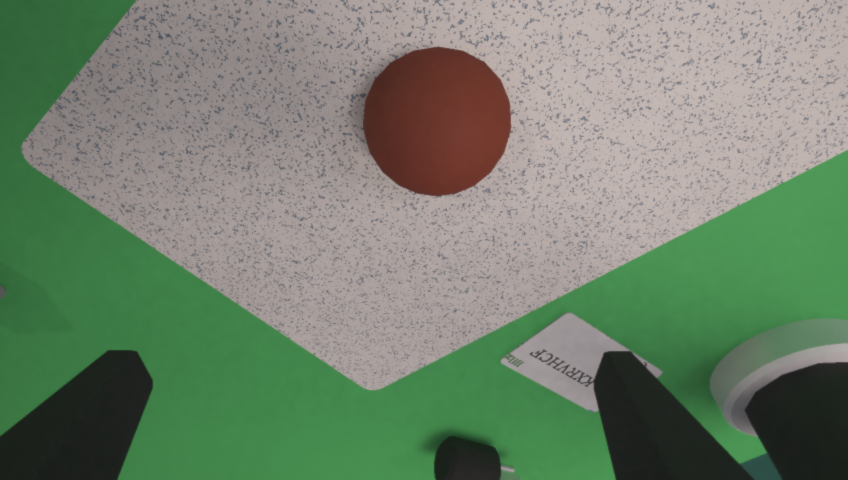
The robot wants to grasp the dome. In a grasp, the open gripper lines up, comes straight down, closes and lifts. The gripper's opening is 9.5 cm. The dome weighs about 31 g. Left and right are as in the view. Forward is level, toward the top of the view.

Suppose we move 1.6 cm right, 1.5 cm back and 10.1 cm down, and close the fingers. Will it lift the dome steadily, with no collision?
No.

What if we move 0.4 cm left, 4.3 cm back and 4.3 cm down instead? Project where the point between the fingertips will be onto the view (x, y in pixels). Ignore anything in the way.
(380, 341)

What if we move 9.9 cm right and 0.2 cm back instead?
(837, 372)
